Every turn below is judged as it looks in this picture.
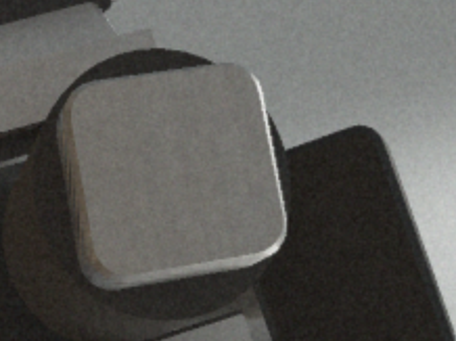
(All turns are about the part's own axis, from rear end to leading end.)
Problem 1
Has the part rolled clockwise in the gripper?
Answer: Yes
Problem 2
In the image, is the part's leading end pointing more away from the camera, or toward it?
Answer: Toward
